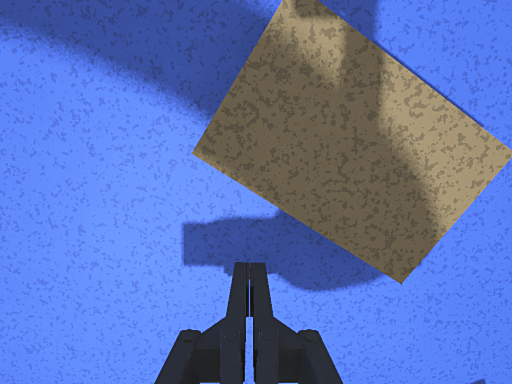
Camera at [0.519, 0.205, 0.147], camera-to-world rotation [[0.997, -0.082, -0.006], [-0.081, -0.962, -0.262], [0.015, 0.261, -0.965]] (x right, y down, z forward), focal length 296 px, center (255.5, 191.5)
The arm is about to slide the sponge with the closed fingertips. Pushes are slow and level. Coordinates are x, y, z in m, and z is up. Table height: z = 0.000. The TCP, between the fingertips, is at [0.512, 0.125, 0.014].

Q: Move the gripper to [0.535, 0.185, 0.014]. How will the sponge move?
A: It slides, and turns clockwise by about 20° (seen from above).

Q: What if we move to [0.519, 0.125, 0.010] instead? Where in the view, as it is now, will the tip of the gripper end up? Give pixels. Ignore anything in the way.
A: [263, 272]

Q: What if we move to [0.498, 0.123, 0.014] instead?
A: [223, 283]
